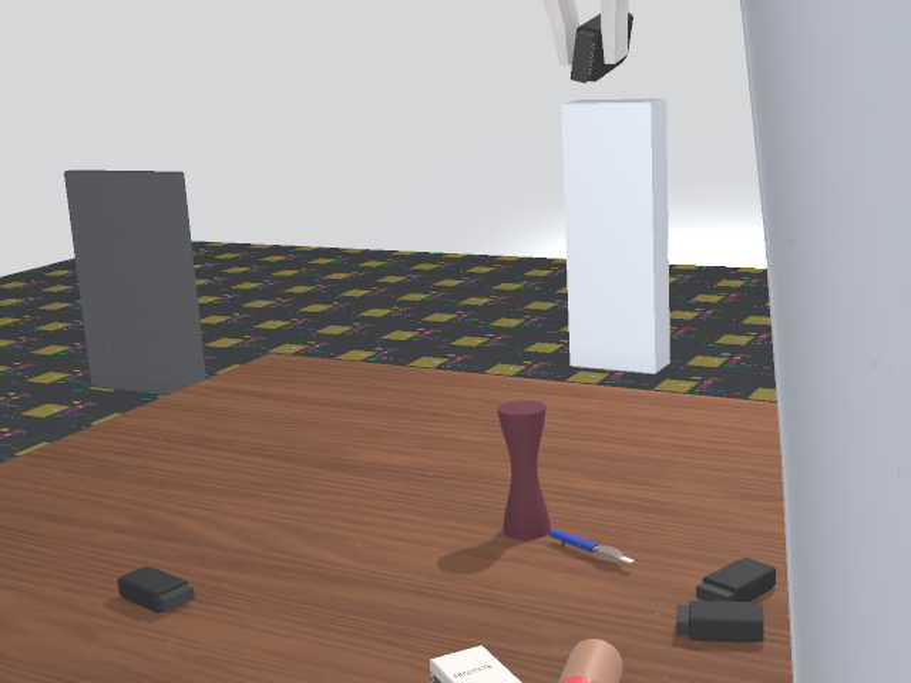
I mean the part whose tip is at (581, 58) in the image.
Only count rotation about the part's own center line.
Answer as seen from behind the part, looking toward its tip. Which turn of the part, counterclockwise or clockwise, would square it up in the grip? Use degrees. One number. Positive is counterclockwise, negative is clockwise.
-15
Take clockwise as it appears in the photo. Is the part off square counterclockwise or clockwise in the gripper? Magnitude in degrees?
Clockwise, 15 deg
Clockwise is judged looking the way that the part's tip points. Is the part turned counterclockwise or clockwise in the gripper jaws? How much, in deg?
Counterclockwise, 15 deg
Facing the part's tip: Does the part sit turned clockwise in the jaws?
Yes
